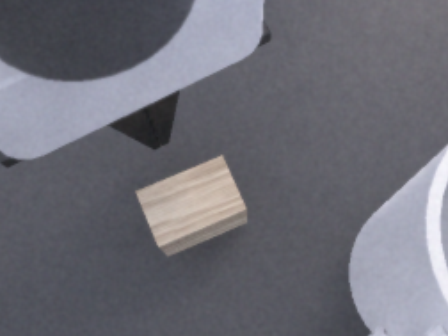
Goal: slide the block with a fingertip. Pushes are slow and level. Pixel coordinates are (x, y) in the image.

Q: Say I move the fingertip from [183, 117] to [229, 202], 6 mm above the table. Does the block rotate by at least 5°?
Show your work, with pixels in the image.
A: In the image, it goes mostly down.
The center of mass is at [194, 207]. Projected to the push's height, it's at [195, 211].
The push's line passes right of the center of mass.
Pushing down, right of the center of mass, turns it clockwise.
Answer: Yes
